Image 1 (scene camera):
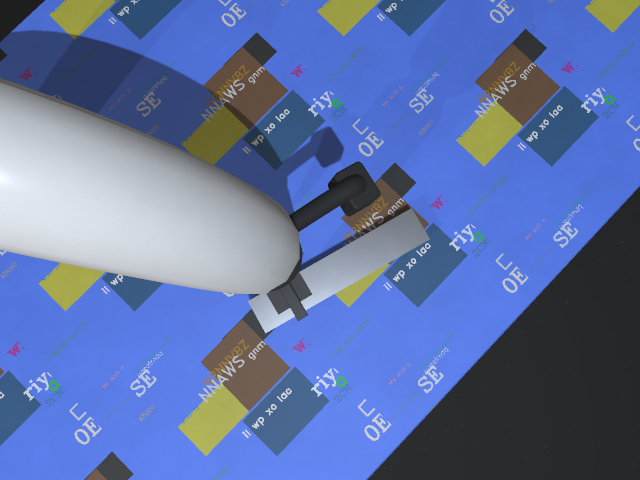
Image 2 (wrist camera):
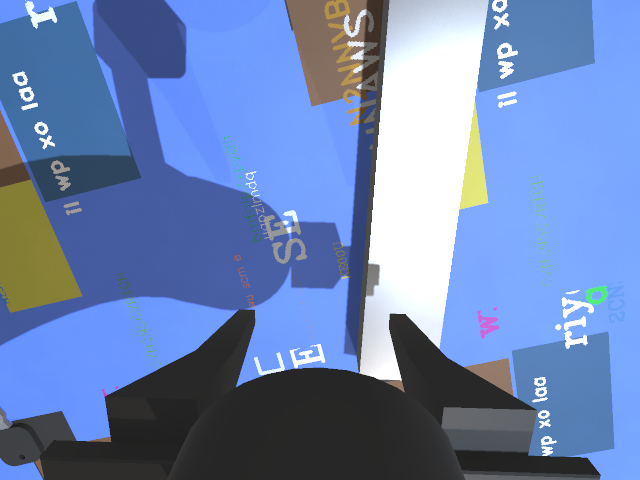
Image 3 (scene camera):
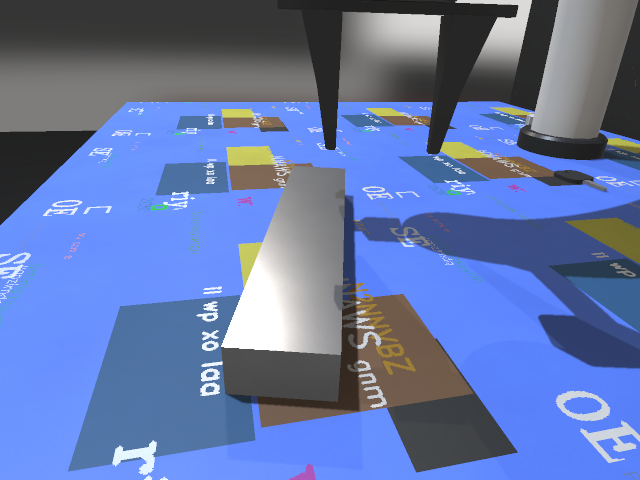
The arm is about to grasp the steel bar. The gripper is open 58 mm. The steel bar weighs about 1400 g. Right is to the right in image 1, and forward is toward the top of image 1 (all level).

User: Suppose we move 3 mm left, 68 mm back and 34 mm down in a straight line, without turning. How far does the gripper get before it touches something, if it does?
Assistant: About 68 mm
